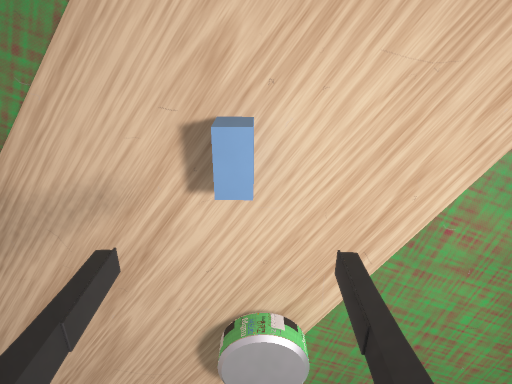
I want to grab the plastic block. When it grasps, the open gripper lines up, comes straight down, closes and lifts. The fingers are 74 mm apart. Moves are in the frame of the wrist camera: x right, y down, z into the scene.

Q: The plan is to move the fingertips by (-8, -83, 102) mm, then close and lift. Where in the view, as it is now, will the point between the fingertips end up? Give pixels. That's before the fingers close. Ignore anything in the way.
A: (228, 101)

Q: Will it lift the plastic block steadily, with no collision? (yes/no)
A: no

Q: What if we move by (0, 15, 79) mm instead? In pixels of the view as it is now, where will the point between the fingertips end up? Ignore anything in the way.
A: (239, 257)

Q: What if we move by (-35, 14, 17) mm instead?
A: (142, 287)

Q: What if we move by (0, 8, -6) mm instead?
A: (225, 289)
